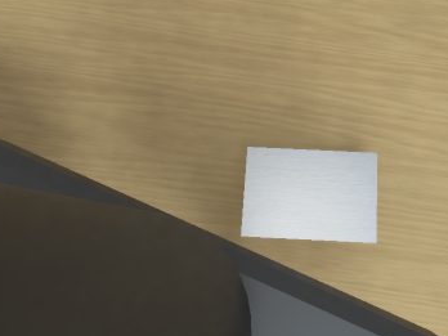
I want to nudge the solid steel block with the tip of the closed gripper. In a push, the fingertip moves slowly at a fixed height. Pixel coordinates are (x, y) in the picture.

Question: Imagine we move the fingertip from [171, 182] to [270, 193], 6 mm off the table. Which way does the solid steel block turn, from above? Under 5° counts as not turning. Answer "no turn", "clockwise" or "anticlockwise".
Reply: no turn
